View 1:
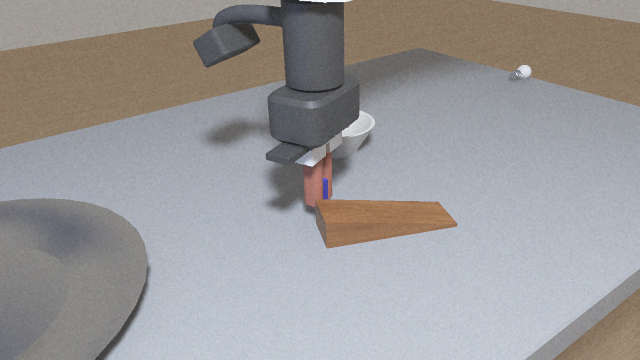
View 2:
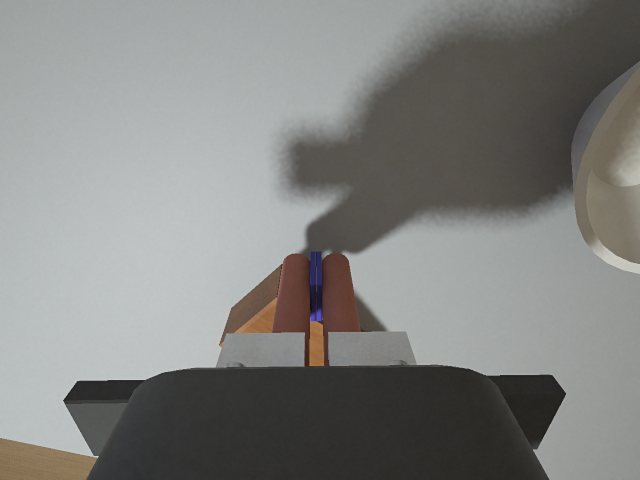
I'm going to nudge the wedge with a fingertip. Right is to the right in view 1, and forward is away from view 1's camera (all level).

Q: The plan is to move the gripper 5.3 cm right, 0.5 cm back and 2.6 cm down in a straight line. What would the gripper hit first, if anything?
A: The wedge
